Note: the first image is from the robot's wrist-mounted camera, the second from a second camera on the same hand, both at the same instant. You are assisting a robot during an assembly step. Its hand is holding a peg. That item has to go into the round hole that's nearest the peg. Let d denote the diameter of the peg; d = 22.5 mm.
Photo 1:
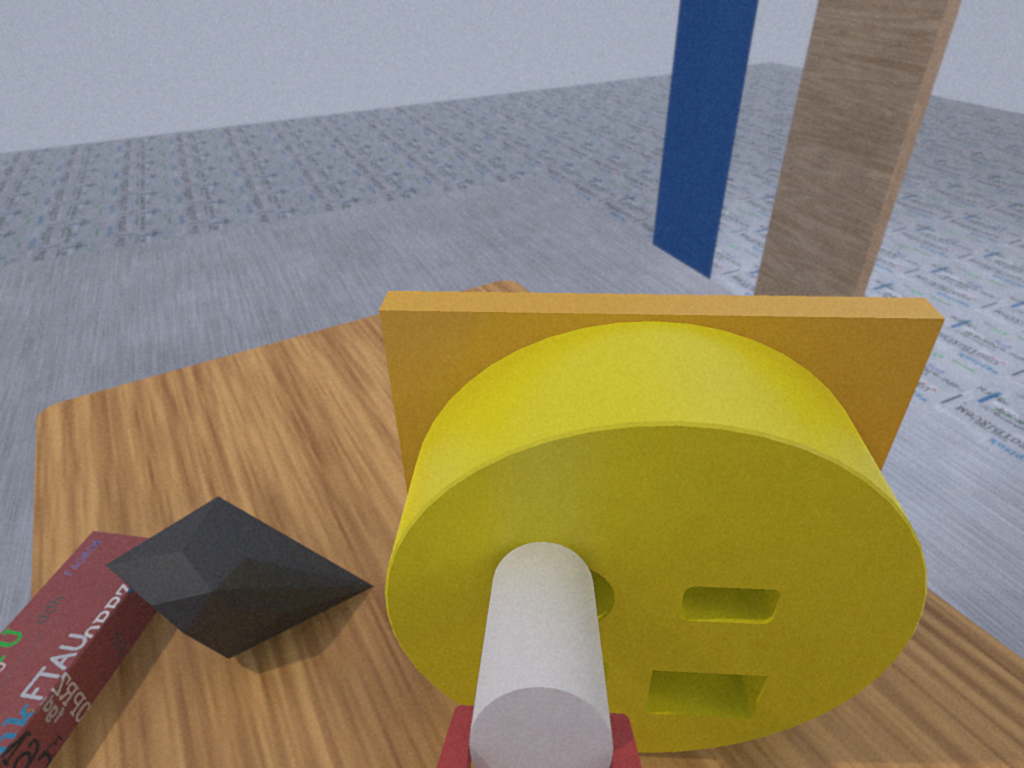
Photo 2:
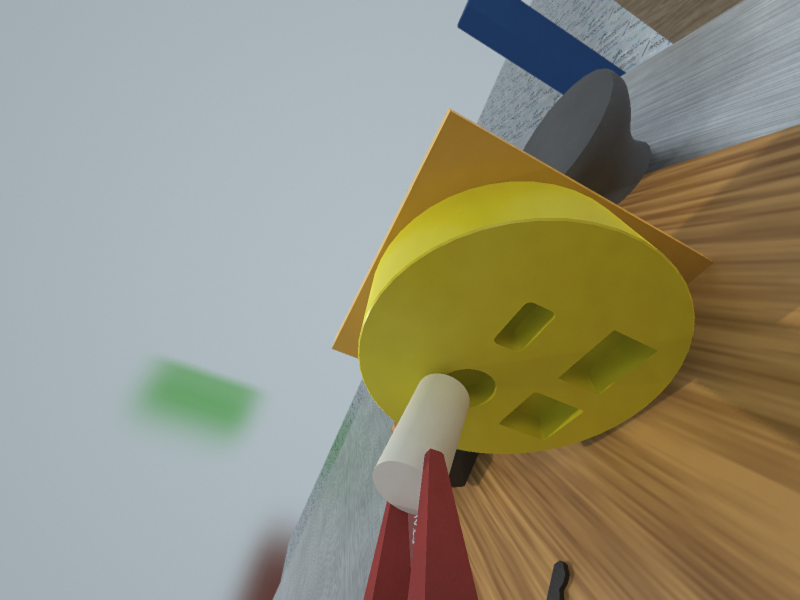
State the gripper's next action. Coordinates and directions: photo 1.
Tilt the peg's rear end 20° further from the camera, pivoting on its tip. Shift the peg 4.3 mm to the right and 9.2 mm further from the camera. Then guide it straight in.
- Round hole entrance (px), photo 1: [561, 598]
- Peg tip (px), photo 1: [542, 587]
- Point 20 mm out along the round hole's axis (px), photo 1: [561, 679]
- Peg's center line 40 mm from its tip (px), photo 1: [541, 724]
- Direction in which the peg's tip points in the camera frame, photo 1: [0.05, -0.26, 0.96]
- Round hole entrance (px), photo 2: [466, 389]
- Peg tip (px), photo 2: [442, 395]
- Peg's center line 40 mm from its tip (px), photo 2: [410, 476]
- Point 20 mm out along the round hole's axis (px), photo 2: [471, 431]
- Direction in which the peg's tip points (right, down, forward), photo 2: [0.37, -0.40, 0.84]
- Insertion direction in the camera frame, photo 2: [0.06, -0.58, 0.81]
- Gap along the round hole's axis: 4.1 mm
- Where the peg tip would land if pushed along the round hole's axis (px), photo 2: [442, 388]
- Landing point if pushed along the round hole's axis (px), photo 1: [543, 572]

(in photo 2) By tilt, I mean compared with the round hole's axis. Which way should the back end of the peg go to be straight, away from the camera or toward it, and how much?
Away from the camera, 12 degrees.

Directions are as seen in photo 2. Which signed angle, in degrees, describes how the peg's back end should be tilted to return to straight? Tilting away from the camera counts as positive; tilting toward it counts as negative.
+12°
